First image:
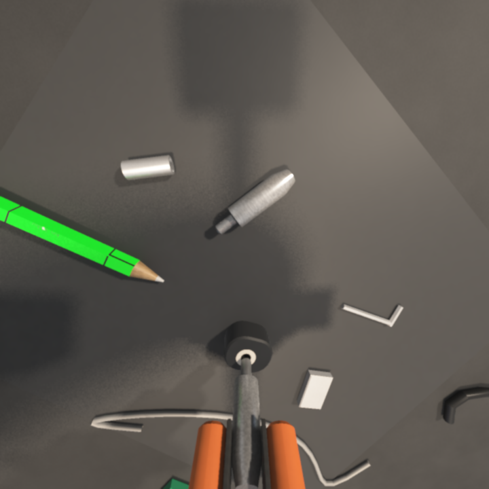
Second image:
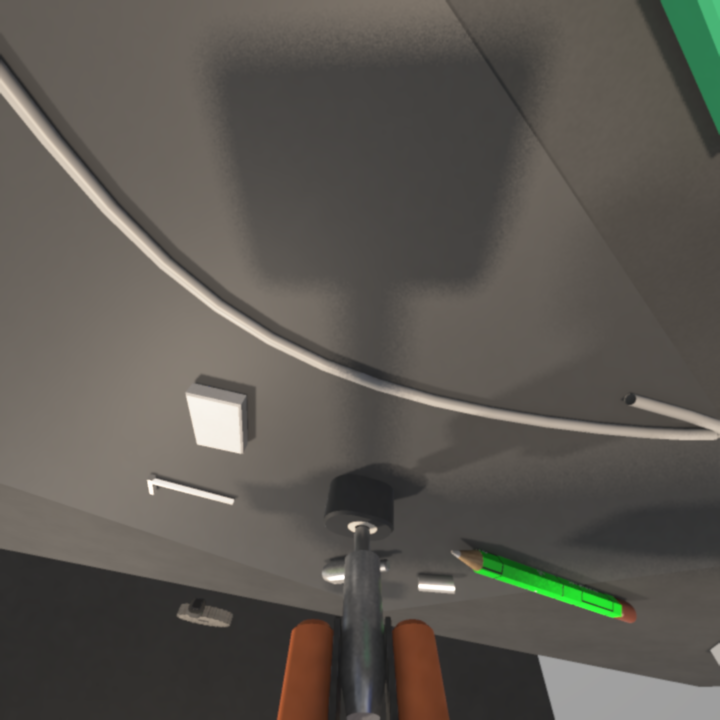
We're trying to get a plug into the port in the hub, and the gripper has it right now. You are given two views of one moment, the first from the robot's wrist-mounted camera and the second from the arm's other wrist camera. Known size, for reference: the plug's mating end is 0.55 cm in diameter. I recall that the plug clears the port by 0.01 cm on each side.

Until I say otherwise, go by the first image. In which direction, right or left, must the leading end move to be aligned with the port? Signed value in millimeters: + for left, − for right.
0

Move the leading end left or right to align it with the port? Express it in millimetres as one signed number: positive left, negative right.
0

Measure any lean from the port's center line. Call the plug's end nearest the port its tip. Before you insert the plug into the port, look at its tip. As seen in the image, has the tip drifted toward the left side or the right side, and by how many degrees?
The right side, 7 degrees

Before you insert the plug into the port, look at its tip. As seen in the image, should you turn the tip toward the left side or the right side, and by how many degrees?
The left side, 7 degrees

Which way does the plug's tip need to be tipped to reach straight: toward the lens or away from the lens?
Away from the lens, by 12°.

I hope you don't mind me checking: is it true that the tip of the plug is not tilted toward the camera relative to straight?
No

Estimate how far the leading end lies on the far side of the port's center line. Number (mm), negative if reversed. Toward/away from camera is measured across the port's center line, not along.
1
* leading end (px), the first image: (246, 360)
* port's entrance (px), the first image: (245, 358)
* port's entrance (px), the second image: (362, 527)
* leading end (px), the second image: (362, 528)
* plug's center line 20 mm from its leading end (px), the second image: (362, 592)
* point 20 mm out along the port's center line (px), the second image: (356, 595)
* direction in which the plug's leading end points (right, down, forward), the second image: [0.00, -0.44, 0.90]
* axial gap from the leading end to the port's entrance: 1 mm
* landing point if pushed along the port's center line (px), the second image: (362, 527)
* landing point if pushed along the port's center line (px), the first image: (245, 359)
